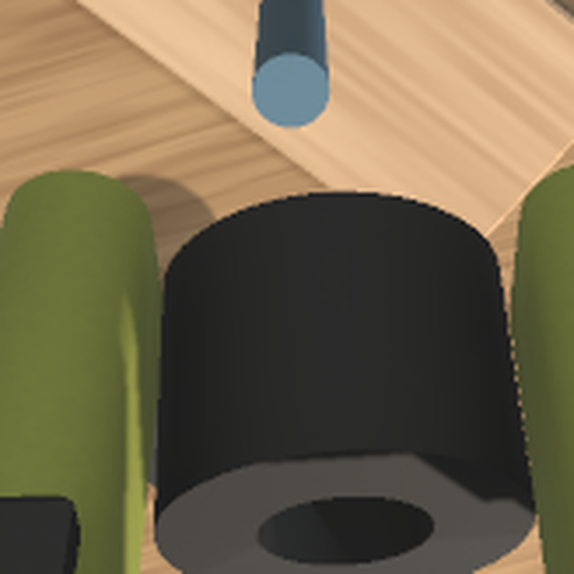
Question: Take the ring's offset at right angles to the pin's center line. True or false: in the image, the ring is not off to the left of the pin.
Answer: True
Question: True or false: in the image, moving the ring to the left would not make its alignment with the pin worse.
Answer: True
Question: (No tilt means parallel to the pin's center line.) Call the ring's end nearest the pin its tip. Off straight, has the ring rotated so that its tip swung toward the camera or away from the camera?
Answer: Toward the camera
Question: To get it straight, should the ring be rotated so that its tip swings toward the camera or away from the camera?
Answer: Away from the camera
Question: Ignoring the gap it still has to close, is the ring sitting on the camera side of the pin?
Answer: No
